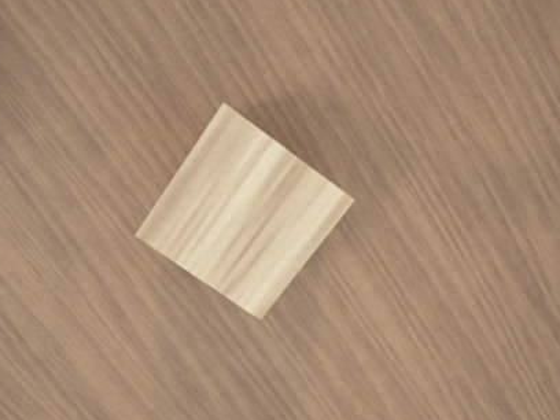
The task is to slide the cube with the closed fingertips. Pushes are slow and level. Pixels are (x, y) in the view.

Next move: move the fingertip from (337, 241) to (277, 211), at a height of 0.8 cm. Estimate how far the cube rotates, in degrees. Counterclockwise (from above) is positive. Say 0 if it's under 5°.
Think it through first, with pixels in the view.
In the view, it goes mostly left.
The center of mass is at (244, 205). Projected to the push's height, it's at (244, 198).
The push's line passes through the center of mass.
Pushing left, through the center of mass, slides it with almost no turn.
Answer: 0
